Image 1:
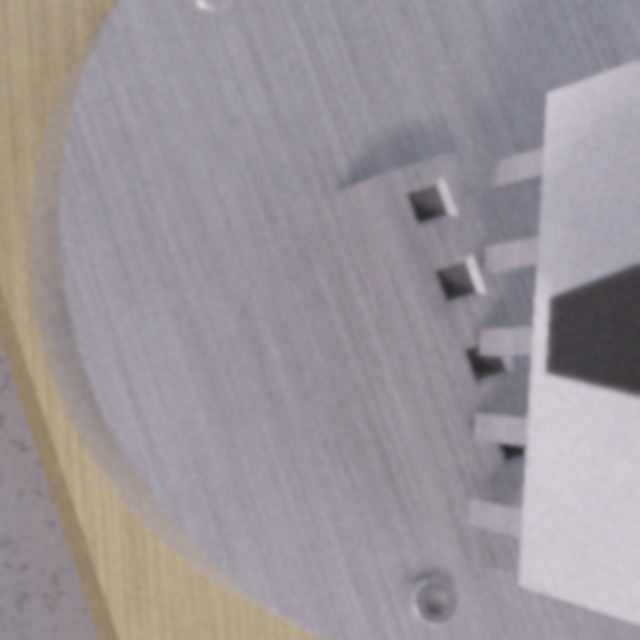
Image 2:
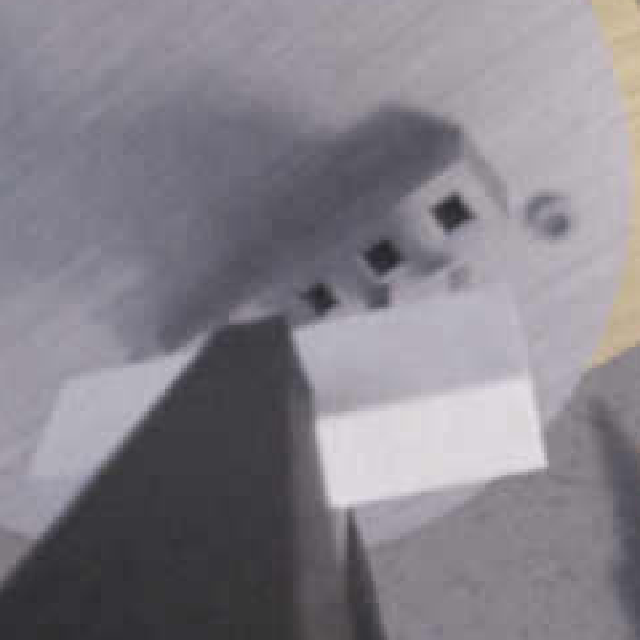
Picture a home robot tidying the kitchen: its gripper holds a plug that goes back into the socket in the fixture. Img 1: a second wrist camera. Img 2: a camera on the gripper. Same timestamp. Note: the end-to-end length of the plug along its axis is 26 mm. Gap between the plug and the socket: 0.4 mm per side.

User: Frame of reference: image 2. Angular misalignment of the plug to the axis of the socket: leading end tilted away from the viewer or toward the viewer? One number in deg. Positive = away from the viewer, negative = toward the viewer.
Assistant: 2

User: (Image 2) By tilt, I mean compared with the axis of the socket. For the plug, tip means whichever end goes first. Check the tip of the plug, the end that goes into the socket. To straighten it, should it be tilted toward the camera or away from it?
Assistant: Toward the camera

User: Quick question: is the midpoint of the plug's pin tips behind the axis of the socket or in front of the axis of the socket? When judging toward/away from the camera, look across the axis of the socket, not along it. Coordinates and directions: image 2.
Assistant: behind

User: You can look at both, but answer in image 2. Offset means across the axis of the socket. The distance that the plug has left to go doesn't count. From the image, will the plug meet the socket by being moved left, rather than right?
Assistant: No

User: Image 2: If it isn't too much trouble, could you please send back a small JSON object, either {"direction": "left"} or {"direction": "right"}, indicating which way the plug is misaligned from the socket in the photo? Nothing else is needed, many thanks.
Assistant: {"direction": "left"}

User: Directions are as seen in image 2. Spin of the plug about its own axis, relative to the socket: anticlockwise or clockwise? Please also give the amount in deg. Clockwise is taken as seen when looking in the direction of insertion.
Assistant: clockwise, 23°

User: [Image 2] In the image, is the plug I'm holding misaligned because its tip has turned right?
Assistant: No

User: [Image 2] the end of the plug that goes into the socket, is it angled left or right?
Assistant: left
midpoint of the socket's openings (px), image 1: (489, 360)
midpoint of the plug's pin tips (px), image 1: (492, 343)
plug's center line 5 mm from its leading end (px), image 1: (531, 342)
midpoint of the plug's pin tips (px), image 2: (303, 313)
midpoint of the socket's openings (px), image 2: (317, 303)
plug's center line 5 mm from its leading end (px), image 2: (300, 339)
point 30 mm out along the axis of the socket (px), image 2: (287, 497)
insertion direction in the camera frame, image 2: [0.03, -0.61, 0.80]
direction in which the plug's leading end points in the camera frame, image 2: [0.00, -0.58, 0.81]
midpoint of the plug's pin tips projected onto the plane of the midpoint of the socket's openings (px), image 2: (303, 309)
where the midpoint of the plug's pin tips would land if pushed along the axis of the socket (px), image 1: (486, 343)
